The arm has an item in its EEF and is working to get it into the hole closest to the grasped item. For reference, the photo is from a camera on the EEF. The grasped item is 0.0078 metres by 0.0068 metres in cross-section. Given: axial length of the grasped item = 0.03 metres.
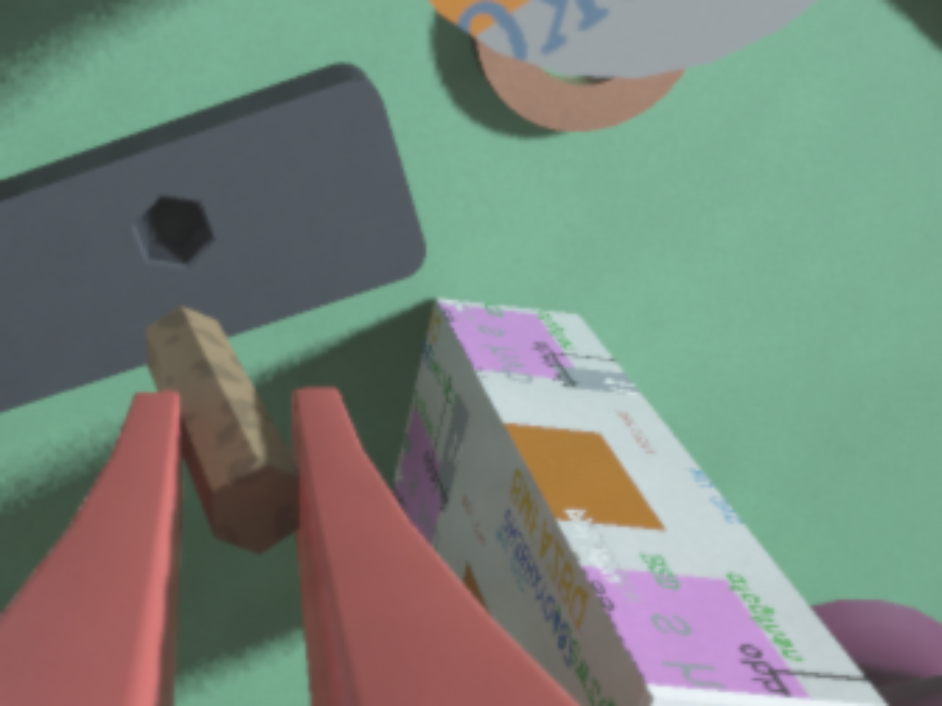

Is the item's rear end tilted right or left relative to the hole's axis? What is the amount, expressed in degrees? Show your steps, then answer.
Tip at [182, 343]
20 mm back along its center line: [229, 444]
If it were straight, that would be at [188, 449]
The difference has a component of 41.0 px right
At about 12.64 px/mm, that's 41.0 / 12.64 = 3.2 mm
Its rear end leans asin(3.2 / 20) = 9° that way, so its tip points left
Final answer: right, 9°
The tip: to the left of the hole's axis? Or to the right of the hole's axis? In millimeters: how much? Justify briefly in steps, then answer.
Tip at [182, 343], hole at [173, 232]
Gap along the axis ≈ 32.8 mm
Pushed straight in, it lands at [174, 227]
Its miss has a component of 1.9 px right
Scale that way ≈ 8.54 px/mm
Offset = 1.9 / 8.54 = 0.2 mm
Final answer: right, 0.2 mm
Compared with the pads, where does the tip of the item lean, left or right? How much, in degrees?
left, 12°
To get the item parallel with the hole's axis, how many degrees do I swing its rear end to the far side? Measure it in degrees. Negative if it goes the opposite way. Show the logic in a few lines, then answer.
Tip at [182, 343]
20 mm back along its center line: [229, 444]
If it were straight, that would be at [188, 449]
The difference has a component of 0.4 px to the near side
At about 11.1 px/mm, that's 0.4 / 11.1 = 0.0 mm
Its rear end leans asin(0.0 / 20) = 0° that way
Final answer: 0
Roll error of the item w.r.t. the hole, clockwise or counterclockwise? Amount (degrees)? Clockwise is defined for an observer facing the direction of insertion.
clockwise, 17°
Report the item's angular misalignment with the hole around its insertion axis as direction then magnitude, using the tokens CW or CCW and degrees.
CW 17
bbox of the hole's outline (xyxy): [136, 198, 209, 265]
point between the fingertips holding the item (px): [236, 439]
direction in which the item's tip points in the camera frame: [-0.20, -0.36, 0.91]
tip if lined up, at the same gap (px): [180, 350]
